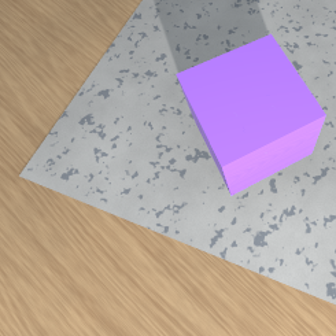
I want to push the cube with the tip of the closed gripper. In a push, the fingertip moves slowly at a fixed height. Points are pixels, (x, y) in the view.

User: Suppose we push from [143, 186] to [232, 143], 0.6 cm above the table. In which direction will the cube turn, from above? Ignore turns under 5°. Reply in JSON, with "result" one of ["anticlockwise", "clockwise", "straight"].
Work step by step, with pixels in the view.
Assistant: In the view, it goes mostly right.
The center of mass is at [250, 117]. Projected to the push's height, it's at [251, 133].
The push's line passes through the center of mass.
Pushing right, through the center of mass, slides it with almost no turn.
Answer: {"result": "straight"}
